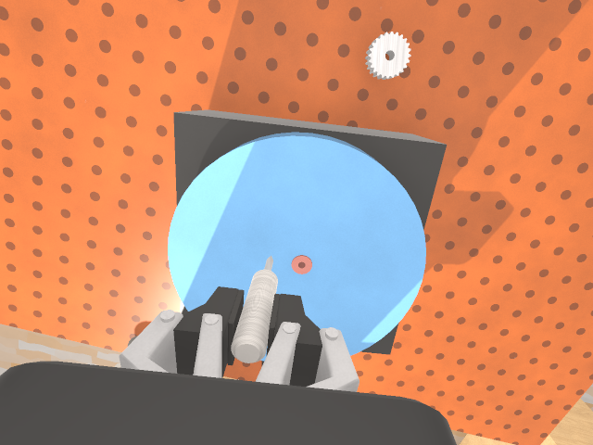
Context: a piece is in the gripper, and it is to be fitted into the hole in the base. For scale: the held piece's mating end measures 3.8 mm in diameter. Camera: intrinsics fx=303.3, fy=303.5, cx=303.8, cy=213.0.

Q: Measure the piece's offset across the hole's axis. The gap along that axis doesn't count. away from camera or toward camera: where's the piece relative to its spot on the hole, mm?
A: toward camera, 7.1 mm
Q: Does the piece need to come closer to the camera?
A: No.
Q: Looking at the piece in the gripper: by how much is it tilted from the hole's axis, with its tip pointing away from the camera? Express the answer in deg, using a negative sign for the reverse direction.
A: 0
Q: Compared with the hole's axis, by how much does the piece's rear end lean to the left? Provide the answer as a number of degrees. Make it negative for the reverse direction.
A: 0
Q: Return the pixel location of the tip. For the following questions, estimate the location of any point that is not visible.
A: (271, 256)
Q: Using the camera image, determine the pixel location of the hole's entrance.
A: (301, 265)
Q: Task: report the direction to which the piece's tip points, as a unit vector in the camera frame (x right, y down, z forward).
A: [0.01, -0.34, 0.94]
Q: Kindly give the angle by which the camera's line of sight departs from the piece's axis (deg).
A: 29 degrees
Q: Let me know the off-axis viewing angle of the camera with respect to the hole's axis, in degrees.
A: 30 degrees
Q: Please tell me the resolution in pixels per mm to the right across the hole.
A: 1.6
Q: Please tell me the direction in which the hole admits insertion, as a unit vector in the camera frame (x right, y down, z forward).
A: [0.01, -0.34, 0.94]
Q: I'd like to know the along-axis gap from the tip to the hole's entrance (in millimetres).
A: 6.5 mm
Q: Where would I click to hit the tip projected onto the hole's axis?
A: (301, 270)
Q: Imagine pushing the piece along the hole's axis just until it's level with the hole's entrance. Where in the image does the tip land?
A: (272, 250)
